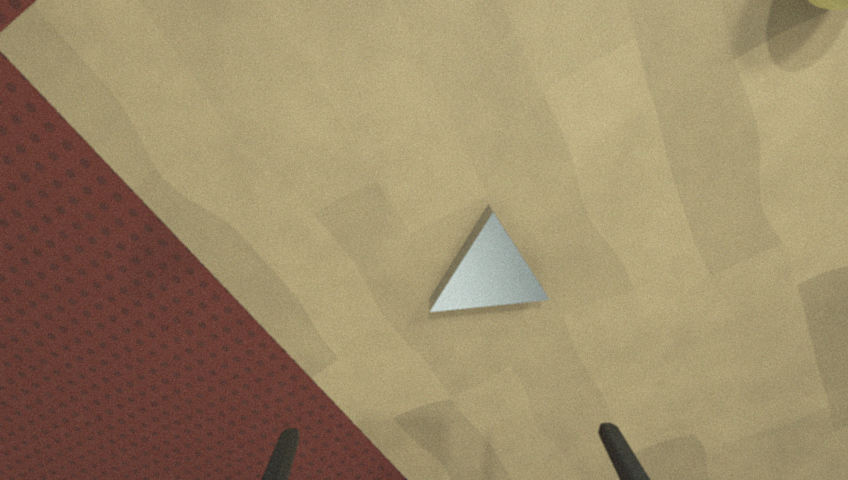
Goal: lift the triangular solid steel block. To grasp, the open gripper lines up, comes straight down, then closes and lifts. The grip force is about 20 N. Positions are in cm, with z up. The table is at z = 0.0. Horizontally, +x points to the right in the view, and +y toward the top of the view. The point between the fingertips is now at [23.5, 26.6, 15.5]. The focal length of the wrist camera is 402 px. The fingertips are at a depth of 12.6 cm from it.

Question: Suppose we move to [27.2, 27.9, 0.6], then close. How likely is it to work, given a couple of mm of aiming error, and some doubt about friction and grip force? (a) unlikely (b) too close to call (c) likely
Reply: b

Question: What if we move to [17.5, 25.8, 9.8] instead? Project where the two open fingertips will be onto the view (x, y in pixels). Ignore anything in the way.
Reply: [199, 338] and [410, 336]

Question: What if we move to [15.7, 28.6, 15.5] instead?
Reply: [18, 387] and [348, 382]

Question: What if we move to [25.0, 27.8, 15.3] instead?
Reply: [345, 399] and [652, 394]

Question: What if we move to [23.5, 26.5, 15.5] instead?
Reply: [299, 435] and [598, 430]
